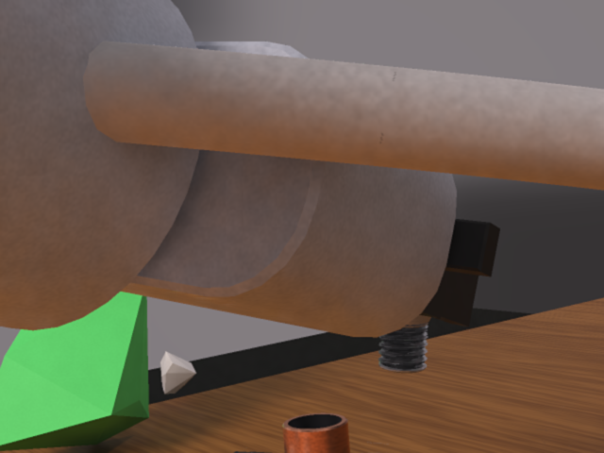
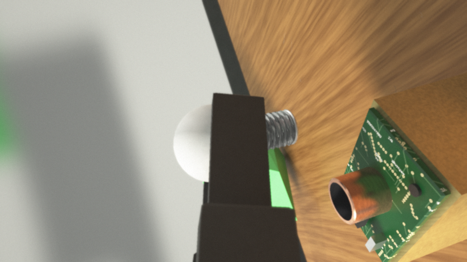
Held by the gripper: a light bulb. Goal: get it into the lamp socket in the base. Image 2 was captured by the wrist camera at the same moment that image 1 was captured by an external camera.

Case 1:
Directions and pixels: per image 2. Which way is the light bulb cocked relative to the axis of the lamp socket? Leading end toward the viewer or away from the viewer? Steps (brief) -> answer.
Leading end at (290,126)
30 mm back along its center line: (214,142)
If it were straight, that would be at (214,148)
The difference has a component of 1.8 px toward the viewer
At about 0.5 px/mm, that's 1.8 / 0.5 = 3.6 mm
Its tail end leans asin(3.6 / 30) = 7° that way, so its leading end points away from the viewer
Answer: away
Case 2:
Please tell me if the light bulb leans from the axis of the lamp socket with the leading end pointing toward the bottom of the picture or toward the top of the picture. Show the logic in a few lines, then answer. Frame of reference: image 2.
Leading end at (290,126)
30 mm back along its center line: (214,142)
If it were straight, that would be at (214,148)
The difference has a component of 4.2 px toward the top of the picture
At about 2.74 px/mm, that's 4.2 / 2.74 = 1.5 mm
Its tail end leans asin(1.5 / 30) = 3° that way, so its leading end points toward the bottom of the picture
Answer: down
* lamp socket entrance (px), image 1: (314,421)
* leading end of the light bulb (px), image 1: (402,366)
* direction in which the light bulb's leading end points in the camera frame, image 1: [-0.03, 0.99, 0.13]
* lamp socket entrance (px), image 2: (340,201)
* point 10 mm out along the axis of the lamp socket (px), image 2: (315,209)
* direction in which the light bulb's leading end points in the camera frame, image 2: [0.94, -0.19, 0.28]
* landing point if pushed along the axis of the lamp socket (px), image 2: (310,120)
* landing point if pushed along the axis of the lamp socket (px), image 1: (404,397)
